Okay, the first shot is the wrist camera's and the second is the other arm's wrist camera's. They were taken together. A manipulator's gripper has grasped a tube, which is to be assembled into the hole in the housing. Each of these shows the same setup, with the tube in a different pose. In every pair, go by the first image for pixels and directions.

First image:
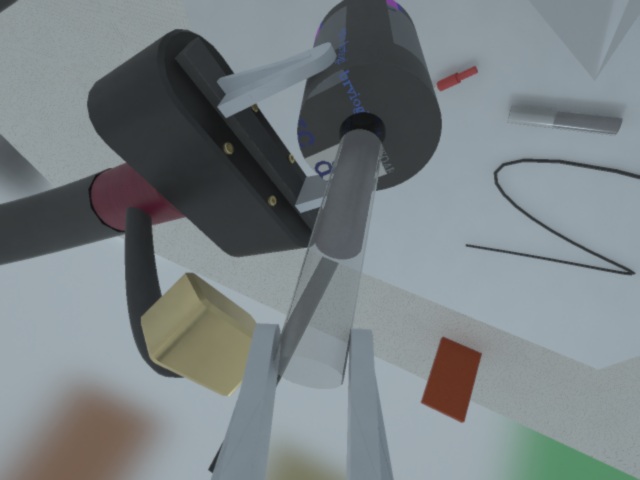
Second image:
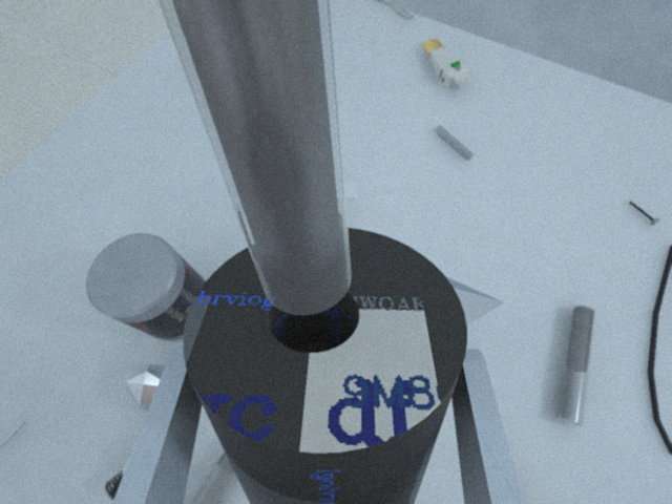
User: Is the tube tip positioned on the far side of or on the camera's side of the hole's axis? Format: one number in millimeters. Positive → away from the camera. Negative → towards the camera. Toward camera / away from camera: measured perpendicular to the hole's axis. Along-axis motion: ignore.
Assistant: -0.4
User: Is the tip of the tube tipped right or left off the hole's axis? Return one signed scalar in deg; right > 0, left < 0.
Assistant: 8
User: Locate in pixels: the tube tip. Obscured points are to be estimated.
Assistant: (361, 147)
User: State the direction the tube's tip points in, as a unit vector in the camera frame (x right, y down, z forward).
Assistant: [0.21, -0.73, 0.65]

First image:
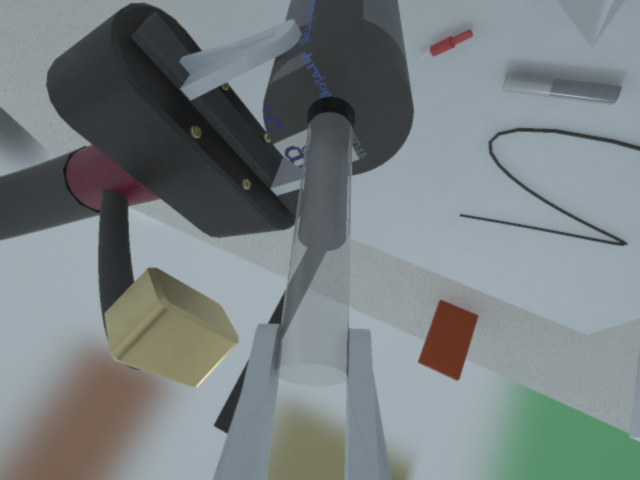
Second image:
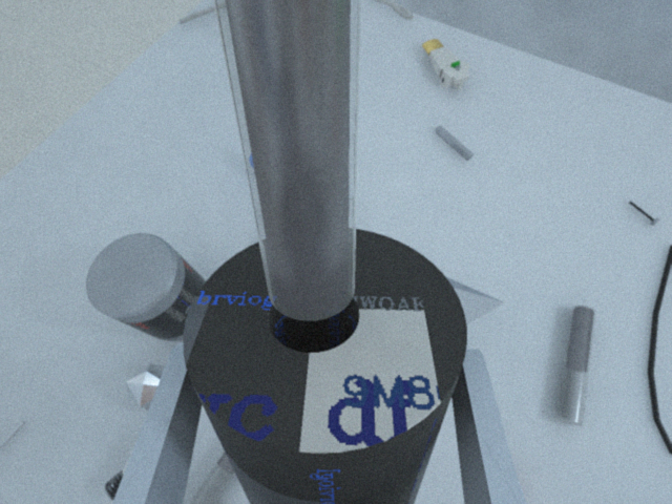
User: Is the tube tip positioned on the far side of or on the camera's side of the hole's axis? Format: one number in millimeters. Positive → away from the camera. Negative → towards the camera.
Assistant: 0.0
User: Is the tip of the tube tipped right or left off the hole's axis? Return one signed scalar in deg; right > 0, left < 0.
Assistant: 0
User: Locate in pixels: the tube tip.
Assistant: (330, 130)
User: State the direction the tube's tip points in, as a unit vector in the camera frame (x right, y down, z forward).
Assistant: [0.06, -0.80, 0.60]

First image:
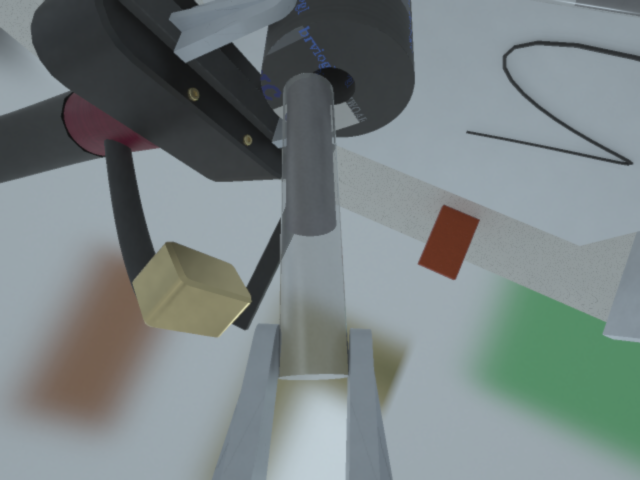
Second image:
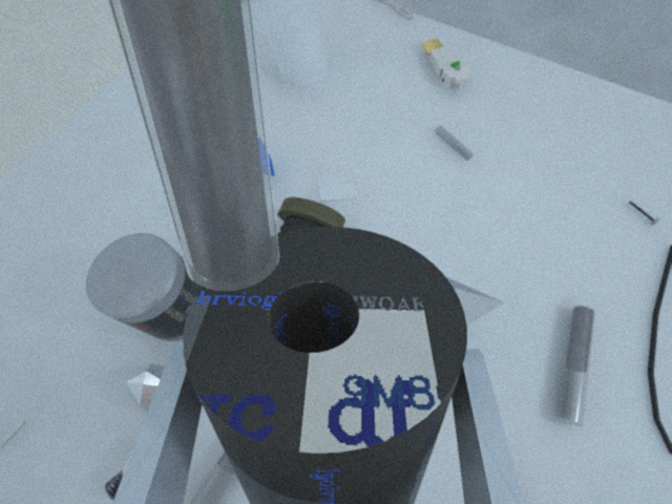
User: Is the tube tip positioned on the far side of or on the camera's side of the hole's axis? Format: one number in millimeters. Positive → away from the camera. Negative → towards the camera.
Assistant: -11.1
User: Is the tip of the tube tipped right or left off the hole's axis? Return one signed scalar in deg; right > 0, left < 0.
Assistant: -5
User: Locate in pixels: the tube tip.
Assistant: (308, 91)
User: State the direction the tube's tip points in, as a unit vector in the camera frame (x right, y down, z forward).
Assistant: [-0.03, -0.91, 0.42]

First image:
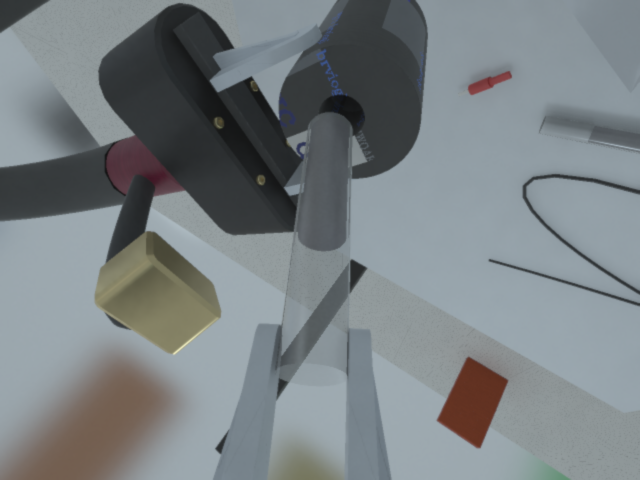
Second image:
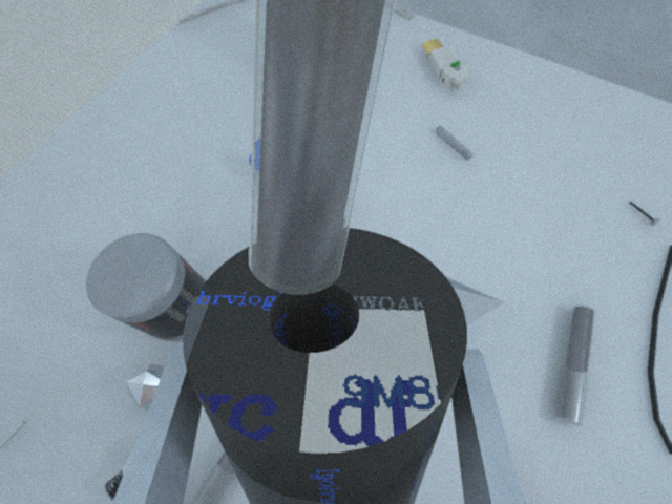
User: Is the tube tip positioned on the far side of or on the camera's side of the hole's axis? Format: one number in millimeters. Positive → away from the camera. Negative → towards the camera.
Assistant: -1.4
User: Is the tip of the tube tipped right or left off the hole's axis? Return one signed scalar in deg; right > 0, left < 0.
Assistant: -10
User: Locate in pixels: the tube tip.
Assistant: (330, 130)
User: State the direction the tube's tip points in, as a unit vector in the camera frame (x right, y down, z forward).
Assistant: [0.06, -0.80, 0.60]

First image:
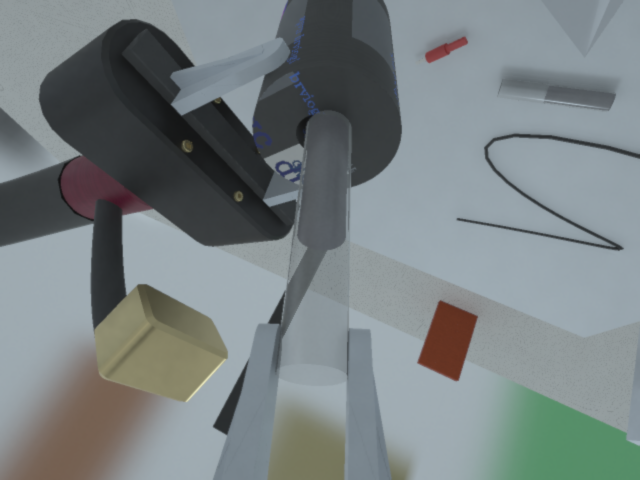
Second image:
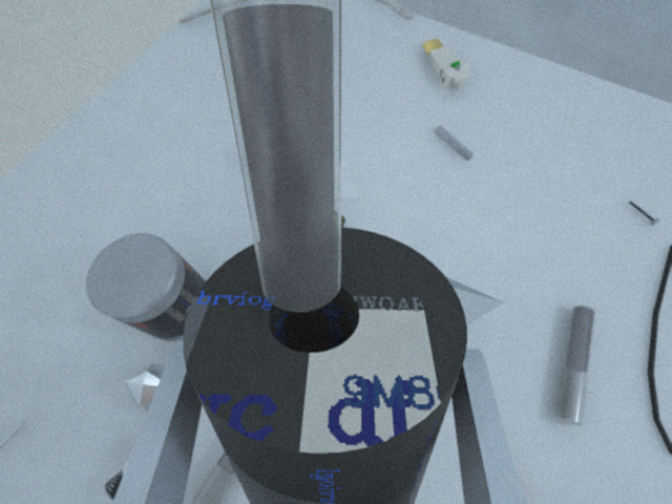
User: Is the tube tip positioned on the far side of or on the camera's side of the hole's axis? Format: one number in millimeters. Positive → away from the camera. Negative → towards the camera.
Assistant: -5.3
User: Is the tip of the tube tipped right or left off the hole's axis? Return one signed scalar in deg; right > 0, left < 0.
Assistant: 0
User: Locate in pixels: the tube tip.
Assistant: (329, 128)
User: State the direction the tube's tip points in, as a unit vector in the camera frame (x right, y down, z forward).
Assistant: [0.06, -0.81, 0.59]

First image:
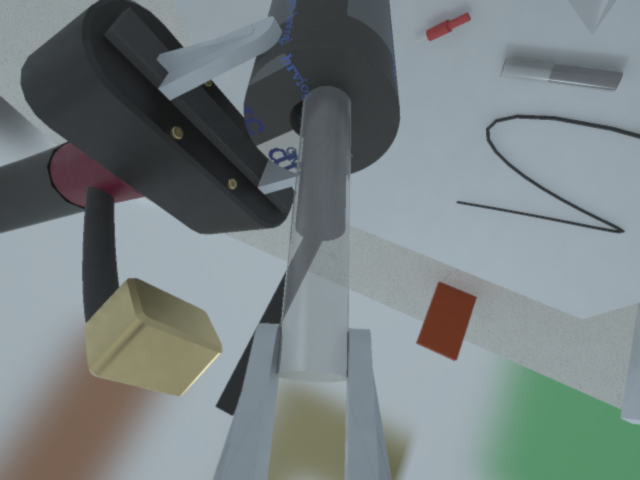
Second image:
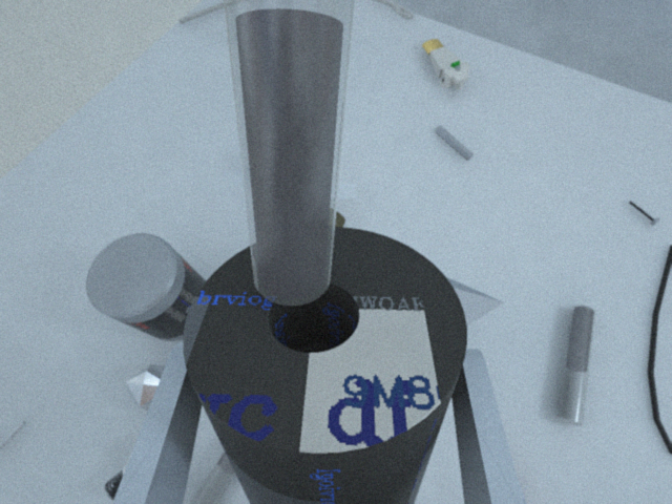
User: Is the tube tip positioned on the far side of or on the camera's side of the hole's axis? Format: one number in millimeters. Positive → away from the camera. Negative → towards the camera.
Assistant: -8.7
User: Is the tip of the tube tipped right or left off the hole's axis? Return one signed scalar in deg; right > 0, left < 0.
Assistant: -1
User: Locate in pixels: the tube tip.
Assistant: (327, 104)
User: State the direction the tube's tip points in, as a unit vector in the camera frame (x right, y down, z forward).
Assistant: [0.05, -0.88, 0.48]
